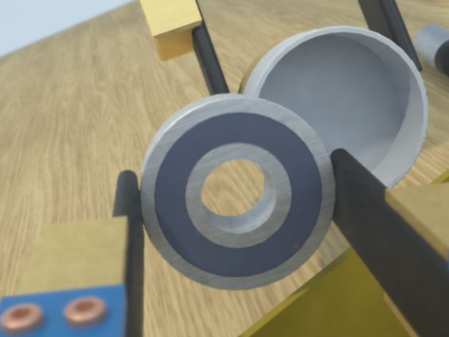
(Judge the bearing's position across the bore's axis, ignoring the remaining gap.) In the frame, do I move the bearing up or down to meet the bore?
up
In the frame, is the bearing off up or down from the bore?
down
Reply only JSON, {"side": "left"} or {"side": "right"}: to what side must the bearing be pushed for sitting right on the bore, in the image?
{"side": "right"}
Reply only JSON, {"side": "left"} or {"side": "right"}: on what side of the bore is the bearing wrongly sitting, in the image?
{"side": "left"}
